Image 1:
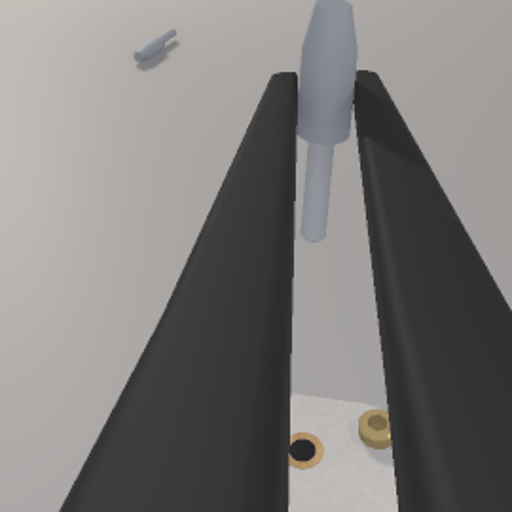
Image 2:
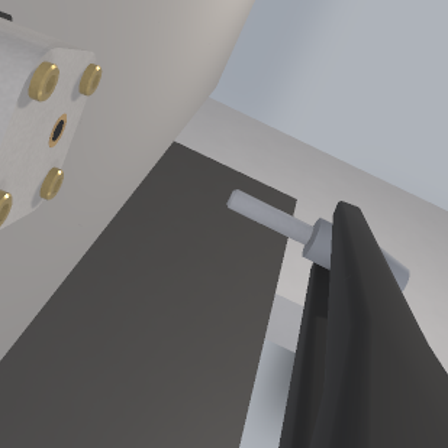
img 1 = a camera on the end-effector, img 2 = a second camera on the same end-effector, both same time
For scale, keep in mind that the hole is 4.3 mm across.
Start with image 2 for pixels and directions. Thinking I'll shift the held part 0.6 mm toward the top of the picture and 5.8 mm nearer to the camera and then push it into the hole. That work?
Not yet. Tilt the held part's tail end 6° toward the top of the picture and 3° nearer to the camera, pivoting on its leading end. Then make that move, and push it straight in.
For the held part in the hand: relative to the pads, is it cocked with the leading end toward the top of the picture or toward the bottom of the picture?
up
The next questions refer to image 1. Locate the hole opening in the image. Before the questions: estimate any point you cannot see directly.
(302, 450)
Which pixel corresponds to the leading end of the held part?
(312, 237)
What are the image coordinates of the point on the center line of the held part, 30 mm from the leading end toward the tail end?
(328, 57)
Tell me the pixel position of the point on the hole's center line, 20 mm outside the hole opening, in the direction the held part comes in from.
(298, 340)
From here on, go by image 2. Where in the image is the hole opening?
(57, 130)
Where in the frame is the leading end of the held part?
(230, 197)
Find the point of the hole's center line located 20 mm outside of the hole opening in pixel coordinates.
(159, 167)
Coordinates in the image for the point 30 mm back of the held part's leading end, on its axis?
(365, 263)
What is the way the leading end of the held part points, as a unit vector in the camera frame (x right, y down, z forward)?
[-0.89, -0.45, -0.05]
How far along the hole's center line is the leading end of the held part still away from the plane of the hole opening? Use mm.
34.3 mm
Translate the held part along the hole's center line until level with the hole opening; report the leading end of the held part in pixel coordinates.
(64, 136)
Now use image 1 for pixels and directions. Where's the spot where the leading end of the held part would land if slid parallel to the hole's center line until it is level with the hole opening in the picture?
(319, 423)
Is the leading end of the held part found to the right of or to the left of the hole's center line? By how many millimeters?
right, 2.8 mm
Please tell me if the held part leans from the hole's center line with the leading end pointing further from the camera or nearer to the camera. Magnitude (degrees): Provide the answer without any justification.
0°
